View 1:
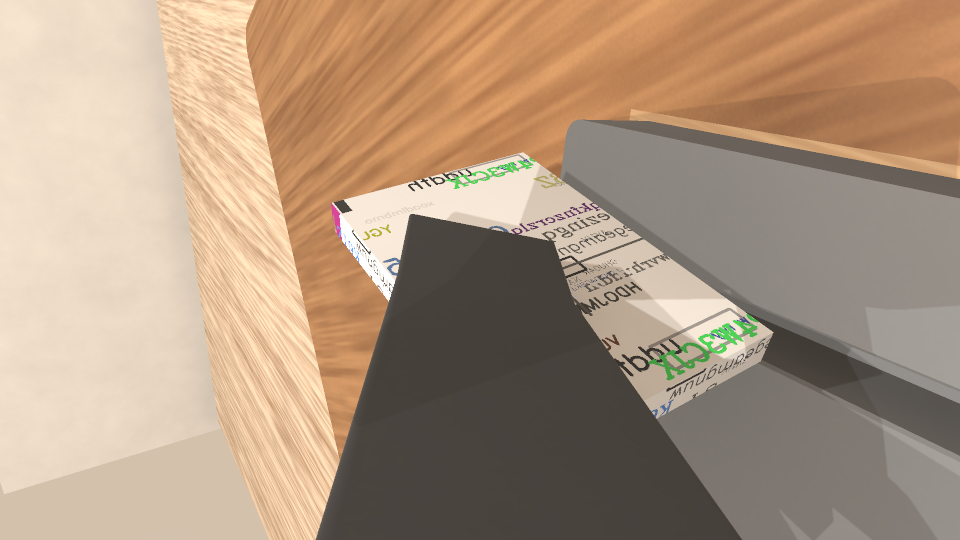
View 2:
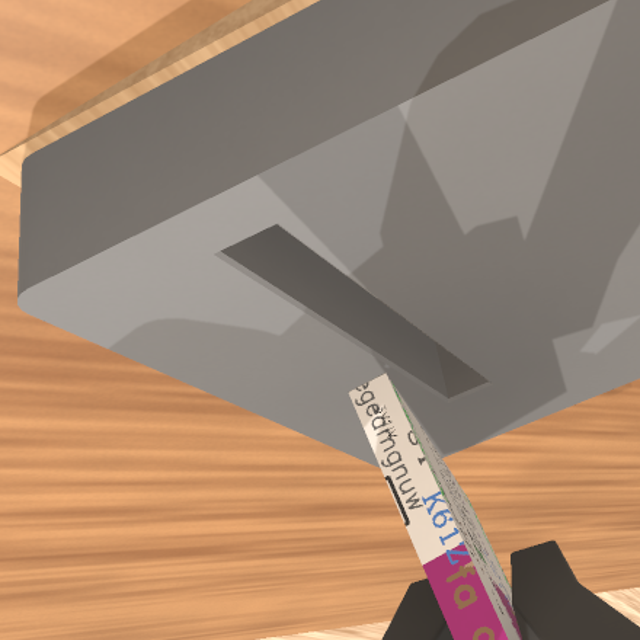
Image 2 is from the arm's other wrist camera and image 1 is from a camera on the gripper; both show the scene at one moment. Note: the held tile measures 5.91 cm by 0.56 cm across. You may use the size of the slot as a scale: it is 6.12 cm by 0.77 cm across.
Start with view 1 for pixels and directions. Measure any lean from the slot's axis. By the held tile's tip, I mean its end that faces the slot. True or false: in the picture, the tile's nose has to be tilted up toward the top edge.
False
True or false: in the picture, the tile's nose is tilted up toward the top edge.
True
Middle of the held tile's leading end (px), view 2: [418, 453]
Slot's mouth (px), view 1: [780, 344]
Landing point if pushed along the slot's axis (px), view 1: [657, 235]
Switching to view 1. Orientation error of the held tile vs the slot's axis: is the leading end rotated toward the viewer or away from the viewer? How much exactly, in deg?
7.3° toward
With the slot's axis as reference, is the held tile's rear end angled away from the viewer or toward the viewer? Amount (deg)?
7.3° away
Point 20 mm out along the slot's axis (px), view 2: [407, 465]
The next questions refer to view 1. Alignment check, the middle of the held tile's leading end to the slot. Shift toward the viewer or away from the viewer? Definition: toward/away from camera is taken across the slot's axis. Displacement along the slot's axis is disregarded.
Toward
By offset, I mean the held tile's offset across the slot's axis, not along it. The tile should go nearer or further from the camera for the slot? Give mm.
Nearer, 18.2 mm.
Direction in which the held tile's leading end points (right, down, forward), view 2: [-0.44, -0.72, 0.53]
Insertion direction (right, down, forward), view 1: [0.83, -0.11, 0.54]
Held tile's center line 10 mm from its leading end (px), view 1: [577, 256]
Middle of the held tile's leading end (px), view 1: [623, 239]
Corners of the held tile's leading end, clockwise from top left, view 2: [347, 391], [385, 371], [468, 498], [442, 512]
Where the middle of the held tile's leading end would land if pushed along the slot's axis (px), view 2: [408, 406]
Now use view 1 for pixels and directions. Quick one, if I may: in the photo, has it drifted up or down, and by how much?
Up, 21.2 mm
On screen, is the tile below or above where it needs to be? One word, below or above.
above
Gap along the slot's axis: 8.4 mm
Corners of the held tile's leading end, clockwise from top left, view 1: [523, 152], [774, 331], [761, 360], [521, 176]
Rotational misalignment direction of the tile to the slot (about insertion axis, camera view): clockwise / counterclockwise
clockwise
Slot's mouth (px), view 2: [380, 331]
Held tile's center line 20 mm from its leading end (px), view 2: [470, 566]
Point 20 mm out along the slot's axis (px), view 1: [692, 371]
